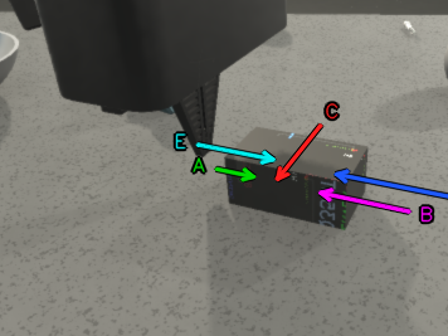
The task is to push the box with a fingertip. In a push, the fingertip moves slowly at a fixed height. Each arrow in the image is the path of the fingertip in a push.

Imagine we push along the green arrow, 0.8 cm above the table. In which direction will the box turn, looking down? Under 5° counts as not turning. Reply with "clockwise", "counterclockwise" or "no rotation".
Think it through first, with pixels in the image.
The push goes from (216, 169) to (253, 176).
In the image, it goes mostly right.
The center of mass is at (297, 175). Projected to the push's height, it's at (297, 186).
The push's line passes through the center of mass.
Pushing right, through the center of mass, slides it with almost no turn.
Answer: no rotation
